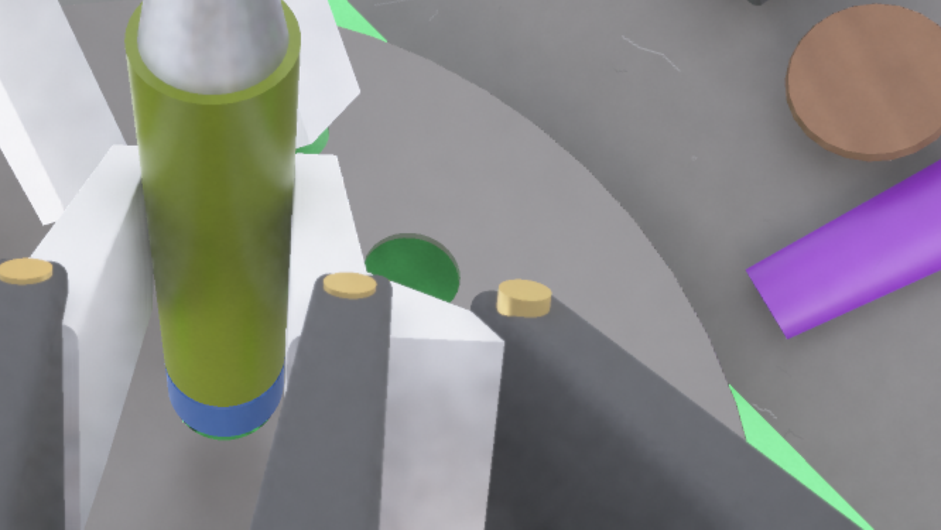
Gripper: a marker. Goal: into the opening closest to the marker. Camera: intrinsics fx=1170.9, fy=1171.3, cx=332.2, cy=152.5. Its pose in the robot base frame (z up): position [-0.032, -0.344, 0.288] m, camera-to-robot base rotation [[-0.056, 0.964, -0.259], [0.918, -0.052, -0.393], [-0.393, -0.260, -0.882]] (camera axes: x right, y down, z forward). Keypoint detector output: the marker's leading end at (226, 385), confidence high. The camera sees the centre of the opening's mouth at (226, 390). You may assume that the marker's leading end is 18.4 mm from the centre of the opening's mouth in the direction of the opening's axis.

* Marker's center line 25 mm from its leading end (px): (223, 302)
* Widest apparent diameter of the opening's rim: 106 px
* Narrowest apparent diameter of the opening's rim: 97 px
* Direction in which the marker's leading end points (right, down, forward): [-0.06, 0.61, 0.79]
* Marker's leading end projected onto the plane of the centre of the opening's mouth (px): (227, 435)
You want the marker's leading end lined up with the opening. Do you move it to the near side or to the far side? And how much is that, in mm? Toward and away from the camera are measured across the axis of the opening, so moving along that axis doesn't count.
8.1 mm to the far side
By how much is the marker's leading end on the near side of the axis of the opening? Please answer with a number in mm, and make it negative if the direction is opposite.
8.1
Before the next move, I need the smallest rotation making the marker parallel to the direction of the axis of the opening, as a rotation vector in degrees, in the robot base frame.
[0, 0, 0]
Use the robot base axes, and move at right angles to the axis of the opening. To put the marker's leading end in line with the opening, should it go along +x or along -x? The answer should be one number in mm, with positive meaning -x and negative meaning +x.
7.4
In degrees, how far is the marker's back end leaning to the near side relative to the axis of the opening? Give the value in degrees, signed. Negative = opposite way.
0
